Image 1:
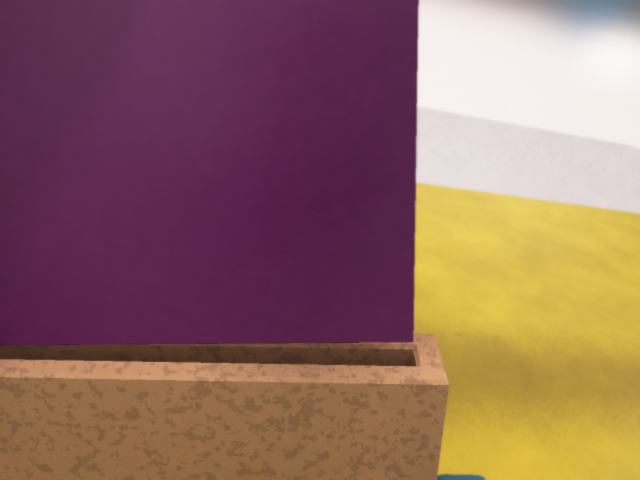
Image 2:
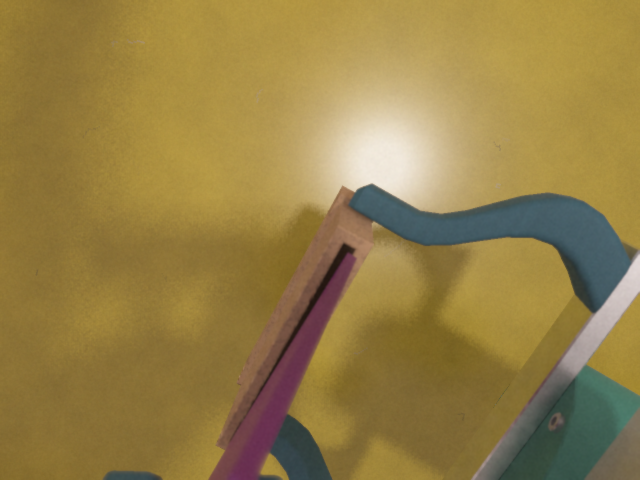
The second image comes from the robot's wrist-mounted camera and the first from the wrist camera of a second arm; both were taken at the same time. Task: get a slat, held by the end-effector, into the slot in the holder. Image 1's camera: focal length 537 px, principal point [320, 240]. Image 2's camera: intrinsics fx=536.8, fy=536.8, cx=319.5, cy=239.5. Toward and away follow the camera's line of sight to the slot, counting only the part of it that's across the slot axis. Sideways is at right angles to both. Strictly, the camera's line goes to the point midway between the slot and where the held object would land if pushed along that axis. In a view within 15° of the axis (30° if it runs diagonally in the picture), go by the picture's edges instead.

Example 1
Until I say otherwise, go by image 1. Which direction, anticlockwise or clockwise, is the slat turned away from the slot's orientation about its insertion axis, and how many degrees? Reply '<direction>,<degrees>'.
clockwise,2
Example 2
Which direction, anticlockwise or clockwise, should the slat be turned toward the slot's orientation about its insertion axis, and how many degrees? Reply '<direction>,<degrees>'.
anticlockwise,2
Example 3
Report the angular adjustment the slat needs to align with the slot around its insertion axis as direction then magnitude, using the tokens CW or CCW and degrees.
CCW 2
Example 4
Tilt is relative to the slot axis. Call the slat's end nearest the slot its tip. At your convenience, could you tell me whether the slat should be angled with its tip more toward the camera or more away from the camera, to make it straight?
Away
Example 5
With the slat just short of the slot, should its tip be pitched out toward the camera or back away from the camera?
Back away from the camera
